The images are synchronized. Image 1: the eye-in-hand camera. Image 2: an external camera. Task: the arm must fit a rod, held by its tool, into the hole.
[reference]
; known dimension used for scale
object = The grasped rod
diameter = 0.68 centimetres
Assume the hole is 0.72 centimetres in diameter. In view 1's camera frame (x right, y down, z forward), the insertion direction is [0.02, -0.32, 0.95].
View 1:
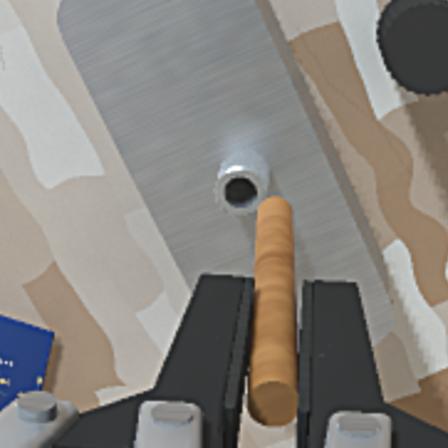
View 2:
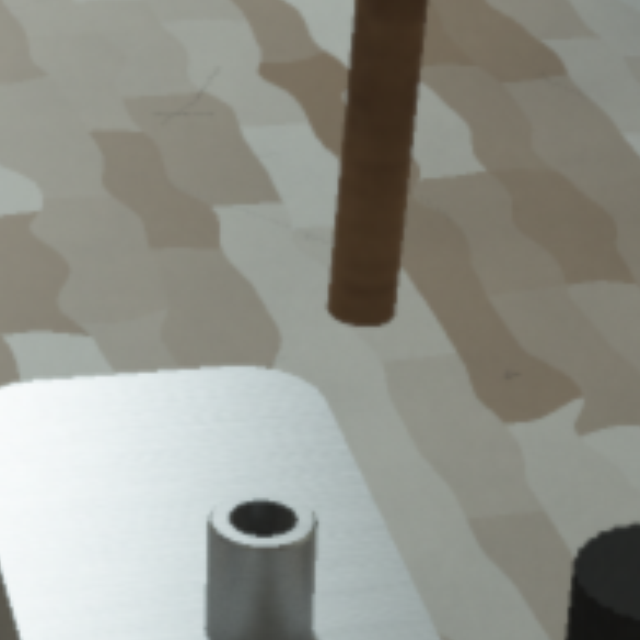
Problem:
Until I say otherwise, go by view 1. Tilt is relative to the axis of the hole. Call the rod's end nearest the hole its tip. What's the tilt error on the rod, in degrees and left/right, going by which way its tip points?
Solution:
2° left
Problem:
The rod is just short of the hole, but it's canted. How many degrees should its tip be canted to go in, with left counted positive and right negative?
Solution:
-2°
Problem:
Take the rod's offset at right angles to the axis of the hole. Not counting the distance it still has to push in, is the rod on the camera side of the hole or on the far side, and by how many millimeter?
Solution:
On the camera side, 5.2 mm.
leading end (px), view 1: (275, 213)
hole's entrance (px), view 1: (240, 192)
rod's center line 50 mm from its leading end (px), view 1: (274, 333)
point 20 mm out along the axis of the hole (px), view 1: (232, 225)
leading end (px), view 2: (361, 310)
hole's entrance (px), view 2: (262, 518)
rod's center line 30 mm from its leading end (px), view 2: (388, 30)
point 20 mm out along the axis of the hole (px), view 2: (269, 347)
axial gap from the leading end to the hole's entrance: 23.4 mm
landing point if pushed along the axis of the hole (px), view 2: (349, 510)
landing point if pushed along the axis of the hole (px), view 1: (279, 176)
